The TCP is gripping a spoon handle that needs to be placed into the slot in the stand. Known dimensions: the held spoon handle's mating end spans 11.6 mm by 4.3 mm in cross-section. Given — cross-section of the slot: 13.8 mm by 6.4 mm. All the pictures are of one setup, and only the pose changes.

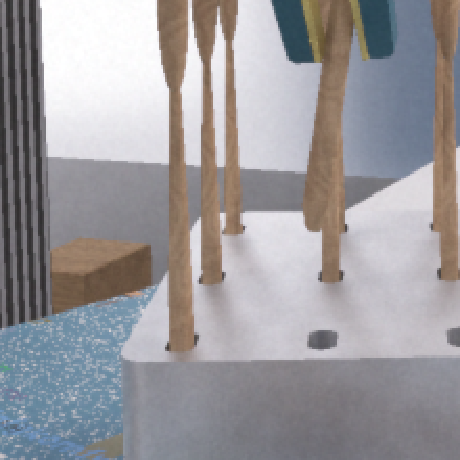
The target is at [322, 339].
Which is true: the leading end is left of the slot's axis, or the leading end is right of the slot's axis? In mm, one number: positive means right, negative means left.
-2
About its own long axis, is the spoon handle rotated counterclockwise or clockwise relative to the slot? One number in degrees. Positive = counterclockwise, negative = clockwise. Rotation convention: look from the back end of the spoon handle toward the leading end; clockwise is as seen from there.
+13
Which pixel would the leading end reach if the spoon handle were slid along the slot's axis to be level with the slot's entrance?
[314, 339]

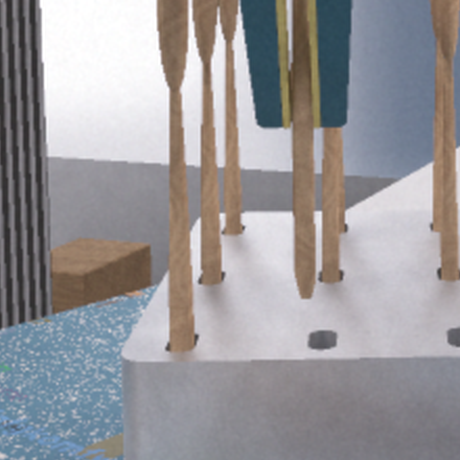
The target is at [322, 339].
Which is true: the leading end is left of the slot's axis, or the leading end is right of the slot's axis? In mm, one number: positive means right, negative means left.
-4
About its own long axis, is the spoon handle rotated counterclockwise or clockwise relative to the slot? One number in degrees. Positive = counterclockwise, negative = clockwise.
+7
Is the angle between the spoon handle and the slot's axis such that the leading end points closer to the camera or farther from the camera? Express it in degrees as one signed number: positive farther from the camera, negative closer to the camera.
0
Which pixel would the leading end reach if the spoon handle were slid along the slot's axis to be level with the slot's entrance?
[306, 340]

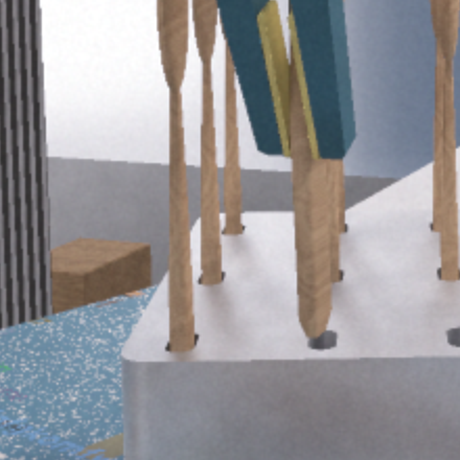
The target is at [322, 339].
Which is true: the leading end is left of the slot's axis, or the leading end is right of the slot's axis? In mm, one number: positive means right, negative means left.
-1
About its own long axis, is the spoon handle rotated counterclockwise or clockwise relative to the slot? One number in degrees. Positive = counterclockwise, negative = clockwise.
-19
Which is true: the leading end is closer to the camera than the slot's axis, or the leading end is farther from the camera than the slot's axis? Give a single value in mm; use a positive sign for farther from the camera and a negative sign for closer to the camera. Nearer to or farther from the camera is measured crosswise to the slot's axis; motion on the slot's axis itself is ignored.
-16
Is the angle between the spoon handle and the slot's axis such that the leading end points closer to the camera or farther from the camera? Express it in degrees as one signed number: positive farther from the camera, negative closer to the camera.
0
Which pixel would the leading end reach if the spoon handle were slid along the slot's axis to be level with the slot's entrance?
[316, 363]

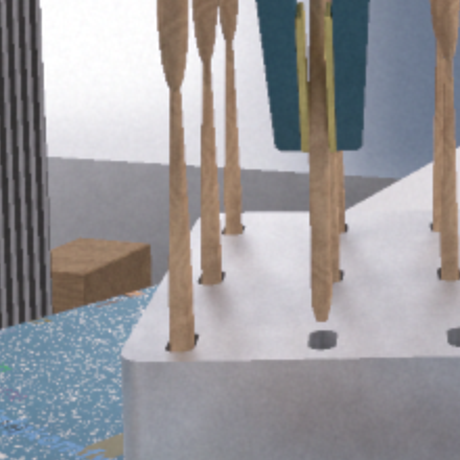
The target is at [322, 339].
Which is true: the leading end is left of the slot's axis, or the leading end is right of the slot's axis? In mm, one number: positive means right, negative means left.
0
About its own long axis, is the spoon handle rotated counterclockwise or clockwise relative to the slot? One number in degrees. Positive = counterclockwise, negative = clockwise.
0
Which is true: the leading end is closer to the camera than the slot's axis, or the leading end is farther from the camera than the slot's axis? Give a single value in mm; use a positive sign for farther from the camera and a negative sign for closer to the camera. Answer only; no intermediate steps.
0
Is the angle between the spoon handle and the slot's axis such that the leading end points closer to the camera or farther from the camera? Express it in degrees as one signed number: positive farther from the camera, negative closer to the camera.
0
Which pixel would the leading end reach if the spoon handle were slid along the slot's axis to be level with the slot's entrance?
[322, 339]

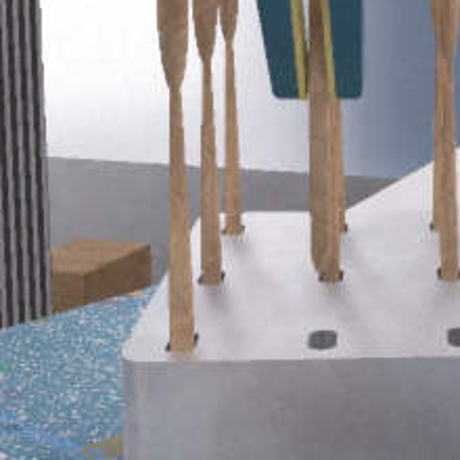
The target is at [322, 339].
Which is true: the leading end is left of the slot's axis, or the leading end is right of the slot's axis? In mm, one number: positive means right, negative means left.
0
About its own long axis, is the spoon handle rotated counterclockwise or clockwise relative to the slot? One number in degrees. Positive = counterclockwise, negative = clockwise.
0
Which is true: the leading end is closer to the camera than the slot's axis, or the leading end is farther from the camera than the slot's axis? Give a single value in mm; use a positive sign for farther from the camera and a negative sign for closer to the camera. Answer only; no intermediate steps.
-1
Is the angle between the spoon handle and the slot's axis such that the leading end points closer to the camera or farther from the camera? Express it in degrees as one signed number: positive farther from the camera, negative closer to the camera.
0
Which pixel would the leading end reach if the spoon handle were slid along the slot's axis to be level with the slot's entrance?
[322, 340]

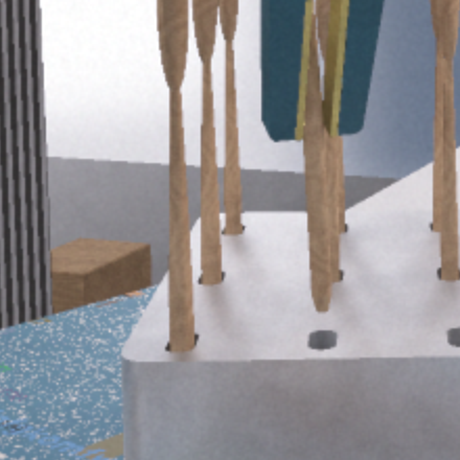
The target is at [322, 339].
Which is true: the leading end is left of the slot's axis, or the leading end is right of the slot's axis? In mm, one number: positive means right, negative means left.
0
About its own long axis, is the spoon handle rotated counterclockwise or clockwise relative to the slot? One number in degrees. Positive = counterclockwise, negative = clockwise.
+1
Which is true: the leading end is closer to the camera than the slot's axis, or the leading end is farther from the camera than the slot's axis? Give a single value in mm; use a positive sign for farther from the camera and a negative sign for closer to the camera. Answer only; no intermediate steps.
-5
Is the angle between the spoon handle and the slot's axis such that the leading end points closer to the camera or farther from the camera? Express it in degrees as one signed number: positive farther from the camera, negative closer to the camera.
-1
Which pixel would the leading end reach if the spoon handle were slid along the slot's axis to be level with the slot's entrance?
[323, 347]

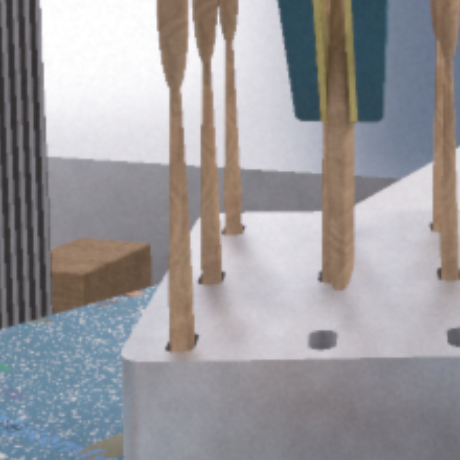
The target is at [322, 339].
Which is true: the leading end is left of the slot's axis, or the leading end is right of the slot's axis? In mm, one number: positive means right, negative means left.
+4
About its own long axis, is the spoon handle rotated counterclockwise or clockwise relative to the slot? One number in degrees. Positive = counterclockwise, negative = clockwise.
-11
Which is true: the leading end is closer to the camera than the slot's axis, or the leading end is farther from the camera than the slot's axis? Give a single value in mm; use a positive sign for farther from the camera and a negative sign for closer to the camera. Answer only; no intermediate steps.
+4
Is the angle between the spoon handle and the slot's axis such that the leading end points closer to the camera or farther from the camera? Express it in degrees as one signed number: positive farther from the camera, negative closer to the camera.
0
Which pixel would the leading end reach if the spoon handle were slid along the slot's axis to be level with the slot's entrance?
[342, 332]

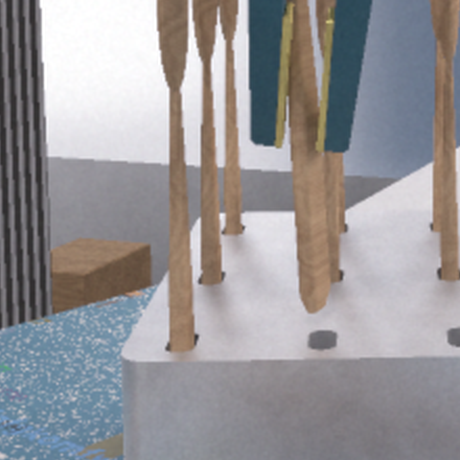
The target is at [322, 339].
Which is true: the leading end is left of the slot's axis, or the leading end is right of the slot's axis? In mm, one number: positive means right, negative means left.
-1
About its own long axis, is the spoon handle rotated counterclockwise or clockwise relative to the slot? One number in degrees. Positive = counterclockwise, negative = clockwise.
-20
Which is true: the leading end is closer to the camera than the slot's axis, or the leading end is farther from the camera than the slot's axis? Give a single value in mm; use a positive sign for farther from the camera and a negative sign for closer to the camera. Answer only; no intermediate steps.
+14
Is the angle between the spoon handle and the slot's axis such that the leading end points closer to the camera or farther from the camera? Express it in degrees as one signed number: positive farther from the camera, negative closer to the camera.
-1
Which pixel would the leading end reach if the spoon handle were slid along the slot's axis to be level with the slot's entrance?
[316, 321]
